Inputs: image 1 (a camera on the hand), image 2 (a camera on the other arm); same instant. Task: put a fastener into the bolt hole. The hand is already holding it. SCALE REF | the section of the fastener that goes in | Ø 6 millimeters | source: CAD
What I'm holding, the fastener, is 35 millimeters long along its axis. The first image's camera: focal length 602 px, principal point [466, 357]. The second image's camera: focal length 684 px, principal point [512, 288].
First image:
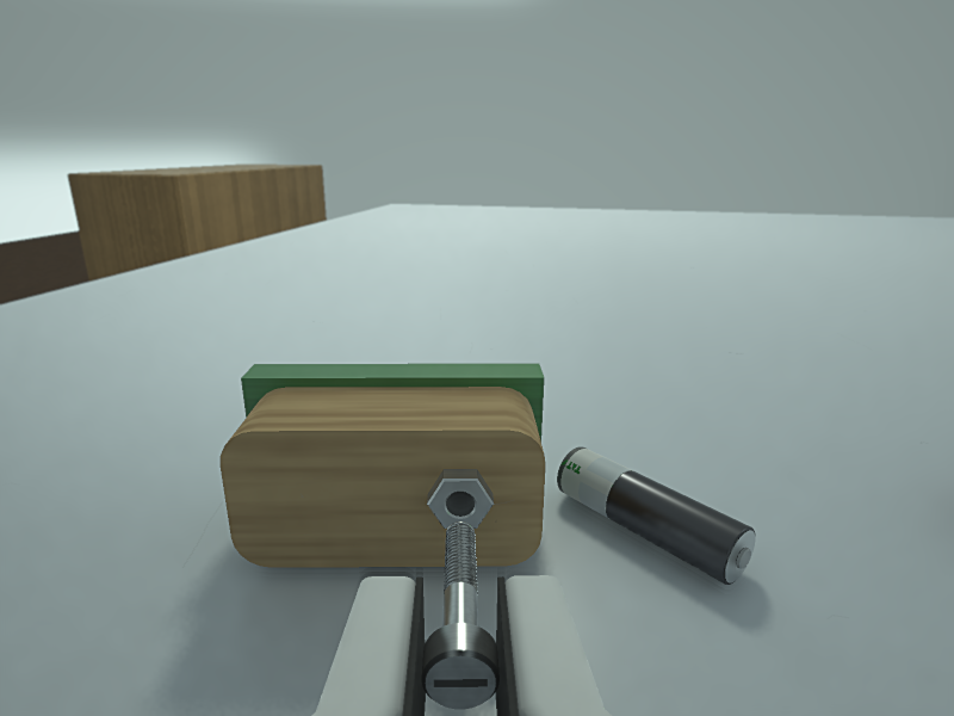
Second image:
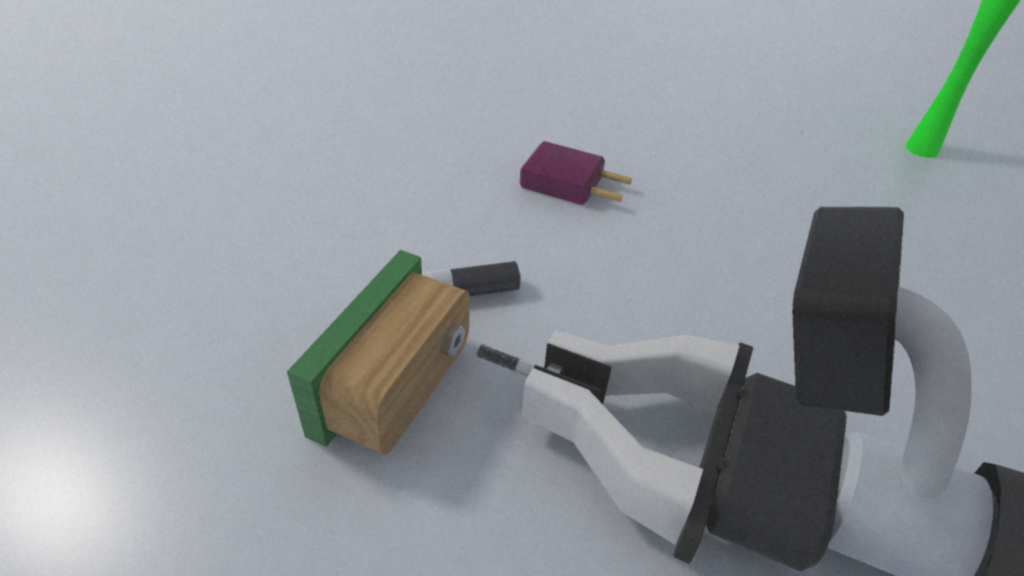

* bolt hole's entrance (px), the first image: [460, 505]
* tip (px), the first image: [460, 533]
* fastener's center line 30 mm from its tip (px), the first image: [460, 653]
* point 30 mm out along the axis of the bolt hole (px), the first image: [460, 605]
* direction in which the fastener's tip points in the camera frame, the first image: [-0.01, -0.34, 0.94]
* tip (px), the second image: [479, 350]
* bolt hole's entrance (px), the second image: [457, 341]
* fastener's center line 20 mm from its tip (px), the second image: [524, 367]
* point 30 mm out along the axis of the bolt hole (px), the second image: [524, 367]
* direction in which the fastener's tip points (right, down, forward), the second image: [-0.91, -0.32, 0.28]
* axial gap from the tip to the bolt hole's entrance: 10 mm
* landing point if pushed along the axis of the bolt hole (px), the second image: [457, 341]
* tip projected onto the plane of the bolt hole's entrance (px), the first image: [460, 505]
